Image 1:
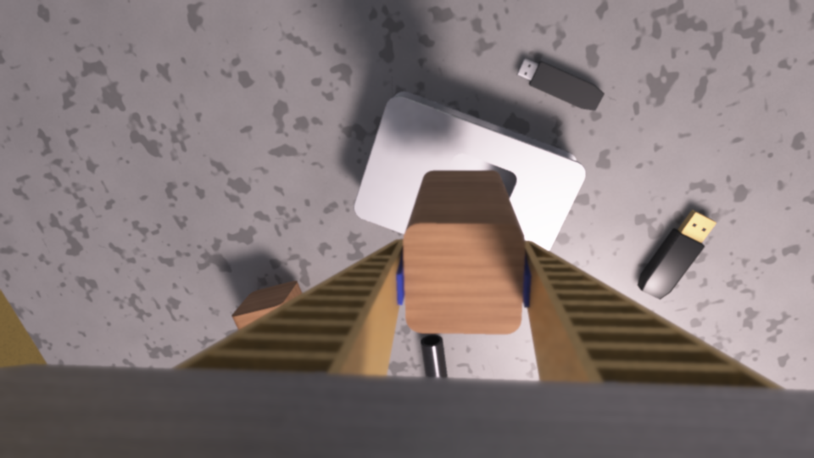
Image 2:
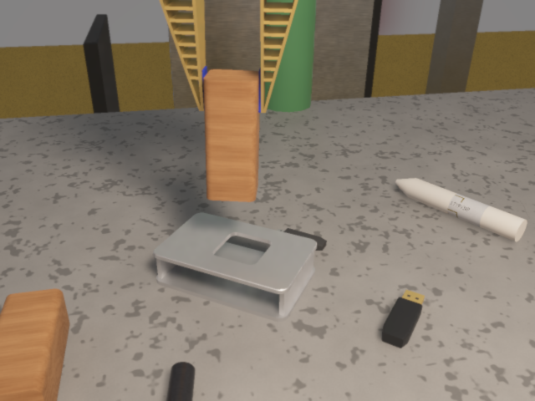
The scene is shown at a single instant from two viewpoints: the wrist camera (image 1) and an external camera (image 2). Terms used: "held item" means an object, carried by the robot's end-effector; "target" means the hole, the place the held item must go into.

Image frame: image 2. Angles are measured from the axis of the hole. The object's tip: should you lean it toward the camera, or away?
away
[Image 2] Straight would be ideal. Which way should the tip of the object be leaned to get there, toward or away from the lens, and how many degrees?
Away from the lens, 3°
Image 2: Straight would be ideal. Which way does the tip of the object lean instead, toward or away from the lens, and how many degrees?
Toward the lens, 3°
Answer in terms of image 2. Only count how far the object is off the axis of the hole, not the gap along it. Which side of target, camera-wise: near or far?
Far.
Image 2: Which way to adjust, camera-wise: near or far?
Near.
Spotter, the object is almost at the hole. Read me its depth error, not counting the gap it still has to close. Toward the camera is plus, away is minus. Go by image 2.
-6.0 mm
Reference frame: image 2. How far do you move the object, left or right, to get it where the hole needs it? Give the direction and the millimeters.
5.5 mm right
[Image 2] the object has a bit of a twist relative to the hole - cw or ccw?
ccw
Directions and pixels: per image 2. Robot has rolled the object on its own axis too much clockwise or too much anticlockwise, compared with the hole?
anticlockwise
